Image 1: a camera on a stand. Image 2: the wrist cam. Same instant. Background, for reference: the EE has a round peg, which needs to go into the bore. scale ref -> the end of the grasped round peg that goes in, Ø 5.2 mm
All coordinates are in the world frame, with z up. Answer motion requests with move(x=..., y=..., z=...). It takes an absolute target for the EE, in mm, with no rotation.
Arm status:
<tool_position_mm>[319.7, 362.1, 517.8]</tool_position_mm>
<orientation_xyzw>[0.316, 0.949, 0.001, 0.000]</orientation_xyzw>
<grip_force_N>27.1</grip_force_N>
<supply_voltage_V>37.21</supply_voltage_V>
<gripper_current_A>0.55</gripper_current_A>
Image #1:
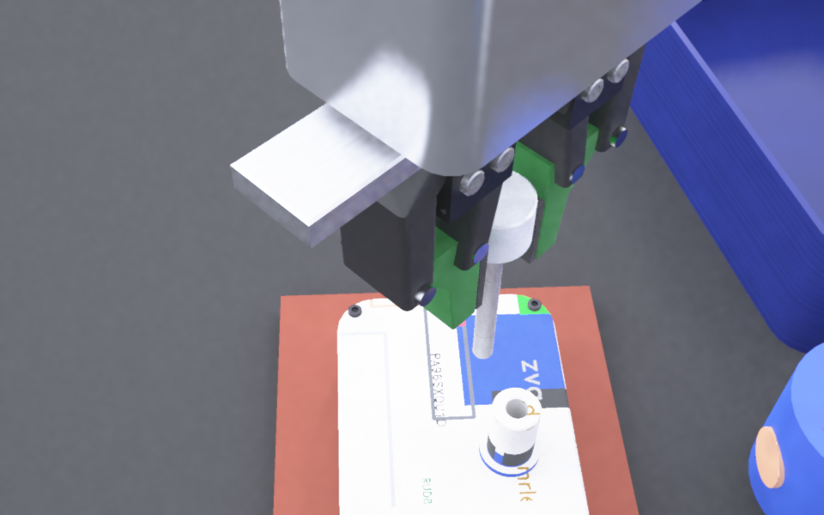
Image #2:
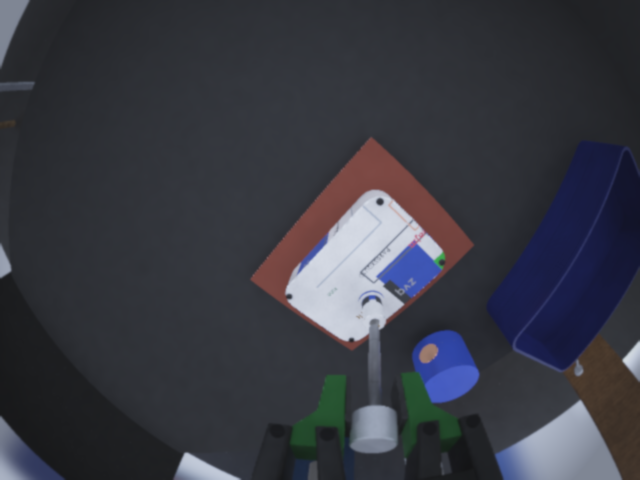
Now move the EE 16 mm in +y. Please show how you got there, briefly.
Now at [319.7, 362.1, 517.8]
Move by [0.0, 16.0, 0.0]
x: 319.7 + 0.0 = 319.7
y: 362.1 + 16.0 = 378.1
z: 517.8 + 0.0 = 517.8
Answer: move(x=319.7, y=378.1, z=517.8)
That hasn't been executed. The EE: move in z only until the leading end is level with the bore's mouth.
move(x=319.7, y=362.1, z=499.7)
